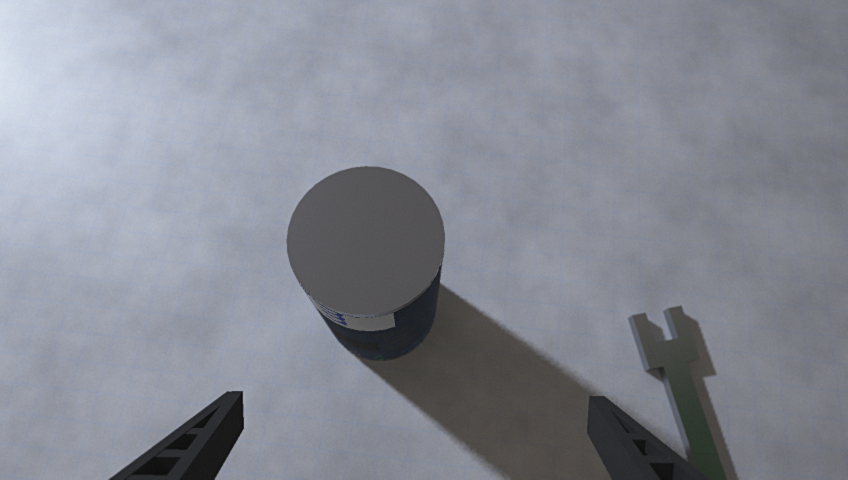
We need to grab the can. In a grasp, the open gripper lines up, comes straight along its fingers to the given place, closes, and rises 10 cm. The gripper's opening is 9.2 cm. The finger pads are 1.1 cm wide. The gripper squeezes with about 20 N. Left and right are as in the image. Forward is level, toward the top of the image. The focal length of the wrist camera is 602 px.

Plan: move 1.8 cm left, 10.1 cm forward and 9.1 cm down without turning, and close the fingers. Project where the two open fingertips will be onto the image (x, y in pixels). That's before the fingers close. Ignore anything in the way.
(279, 199) and (477, 202)

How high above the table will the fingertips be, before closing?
10.0 cm

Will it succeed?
Yes.
